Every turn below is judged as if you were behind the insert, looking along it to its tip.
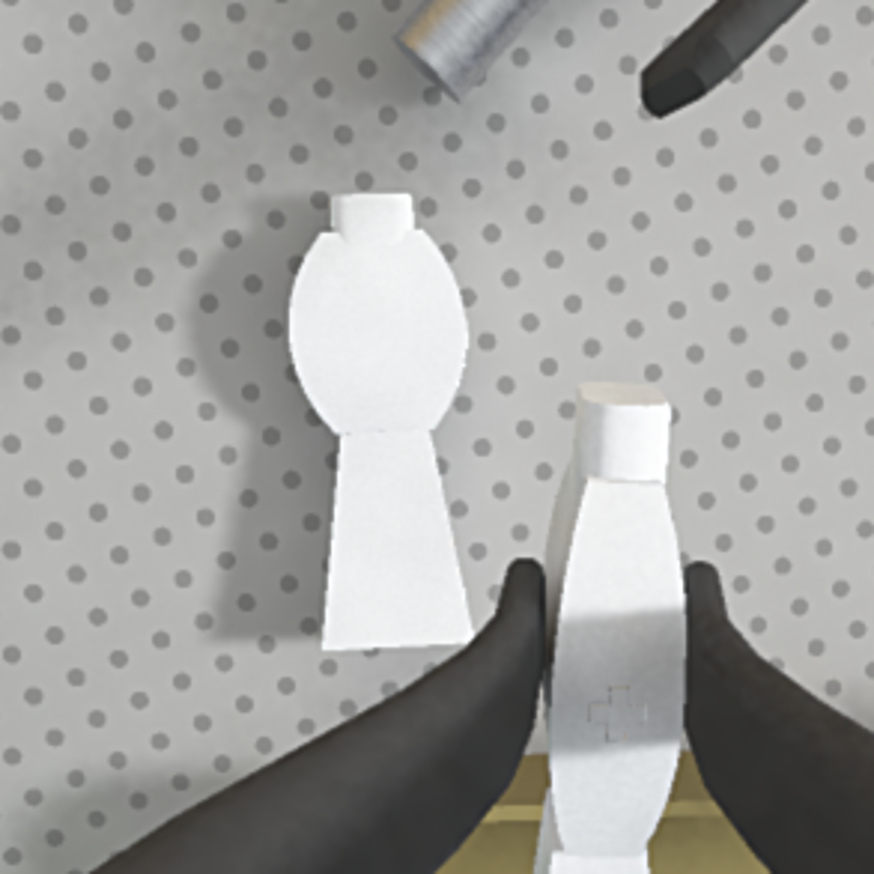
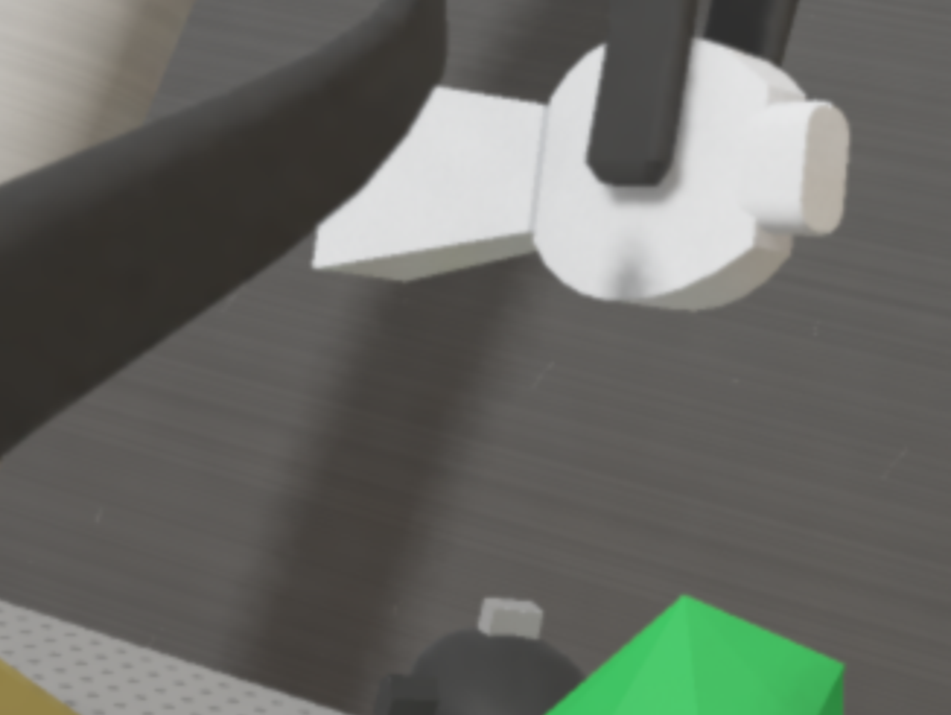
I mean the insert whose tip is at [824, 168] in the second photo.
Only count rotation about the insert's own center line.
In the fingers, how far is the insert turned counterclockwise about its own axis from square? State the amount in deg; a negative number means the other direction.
-4
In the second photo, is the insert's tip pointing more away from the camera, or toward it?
toward
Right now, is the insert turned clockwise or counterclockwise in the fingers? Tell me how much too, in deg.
4 degrees clockwise
